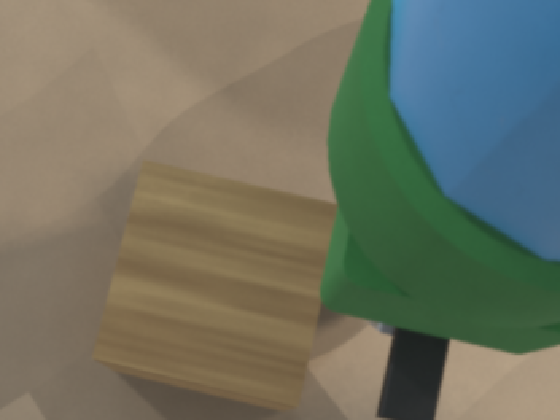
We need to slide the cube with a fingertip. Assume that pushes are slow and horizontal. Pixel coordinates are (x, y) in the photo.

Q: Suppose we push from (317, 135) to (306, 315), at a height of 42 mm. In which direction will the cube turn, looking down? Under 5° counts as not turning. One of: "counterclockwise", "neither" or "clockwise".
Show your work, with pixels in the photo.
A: In the photo, it goes mostly down.
The center of mass is at (218, 295). Projected to the push's height, it's at (218, 287).
The push's line passes right of the center of mass.
Pushing down, right of the center of mass, turns it clockwise.
Answer: clockwise
